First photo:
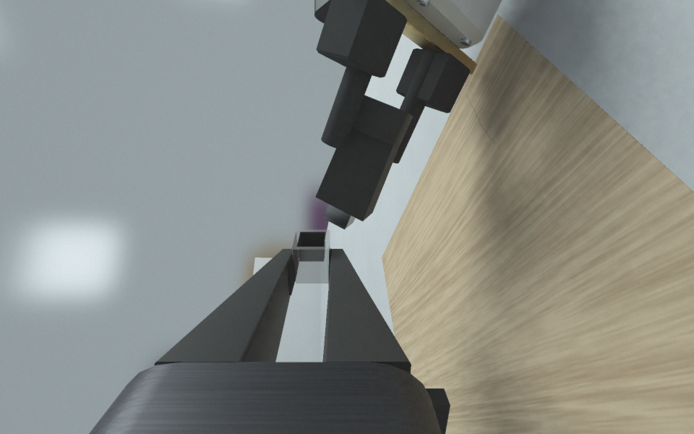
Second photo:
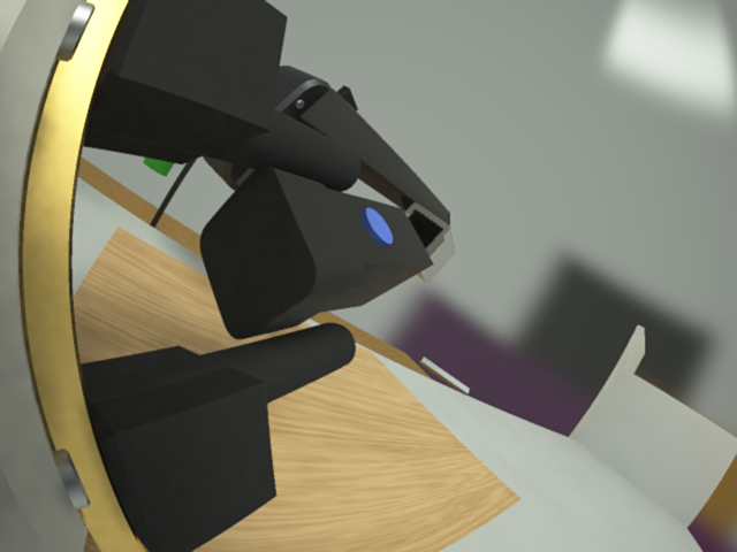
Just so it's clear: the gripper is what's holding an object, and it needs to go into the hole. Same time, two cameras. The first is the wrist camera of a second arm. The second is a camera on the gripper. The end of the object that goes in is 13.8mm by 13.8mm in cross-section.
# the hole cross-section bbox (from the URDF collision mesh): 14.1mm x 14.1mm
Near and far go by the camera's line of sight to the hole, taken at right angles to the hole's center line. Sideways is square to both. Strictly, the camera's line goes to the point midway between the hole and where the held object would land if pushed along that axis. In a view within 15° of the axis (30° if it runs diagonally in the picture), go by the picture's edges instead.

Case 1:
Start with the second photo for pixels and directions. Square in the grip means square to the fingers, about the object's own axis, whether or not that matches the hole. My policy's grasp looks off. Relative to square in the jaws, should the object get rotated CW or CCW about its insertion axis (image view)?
CW

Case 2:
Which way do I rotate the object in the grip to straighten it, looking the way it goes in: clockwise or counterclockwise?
clockwise

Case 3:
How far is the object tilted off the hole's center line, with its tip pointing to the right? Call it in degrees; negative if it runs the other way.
16.9

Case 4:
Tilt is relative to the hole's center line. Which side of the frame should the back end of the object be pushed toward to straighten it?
Right

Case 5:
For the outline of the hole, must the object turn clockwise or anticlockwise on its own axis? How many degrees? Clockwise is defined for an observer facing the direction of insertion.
23.5° anticlockwise

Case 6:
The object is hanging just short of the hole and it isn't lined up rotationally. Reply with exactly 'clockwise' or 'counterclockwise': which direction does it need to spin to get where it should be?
counterclockwise

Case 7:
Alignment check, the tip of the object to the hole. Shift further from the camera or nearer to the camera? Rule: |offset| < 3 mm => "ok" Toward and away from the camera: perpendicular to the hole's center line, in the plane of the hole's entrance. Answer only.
further

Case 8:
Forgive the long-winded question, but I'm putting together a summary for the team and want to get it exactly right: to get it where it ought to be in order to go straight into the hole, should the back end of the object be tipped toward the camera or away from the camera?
Away

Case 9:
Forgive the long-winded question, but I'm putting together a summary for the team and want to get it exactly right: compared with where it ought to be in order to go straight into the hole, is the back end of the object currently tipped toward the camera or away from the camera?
Toward
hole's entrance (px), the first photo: [311, 239]
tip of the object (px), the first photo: [338, 221]
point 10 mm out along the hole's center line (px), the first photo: [311, 223]
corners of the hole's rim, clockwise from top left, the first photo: [300, 232], [324, 232], [323, 246], [297, 246]
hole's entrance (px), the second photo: [416, 232]
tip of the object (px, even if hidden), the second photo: [394, 259]
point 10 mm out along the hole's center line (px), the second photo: [411, 220]
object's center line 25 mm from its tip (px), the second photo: [359, 258]
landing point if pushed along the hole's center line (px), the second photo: [399, 267]
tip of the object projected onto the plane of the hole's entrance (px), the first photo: [338, 234]

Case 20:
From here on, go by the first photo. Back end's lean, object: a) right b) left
a

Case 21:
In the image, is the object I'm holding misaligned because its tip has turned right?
No

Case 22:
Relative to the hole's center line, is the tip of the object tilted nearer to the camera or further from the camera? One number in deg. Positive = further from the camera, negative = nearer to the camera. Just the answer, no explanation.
-5.0

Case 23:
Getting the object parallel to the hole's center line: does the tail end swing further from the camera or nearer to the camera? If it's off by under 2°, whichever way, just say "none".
nearer
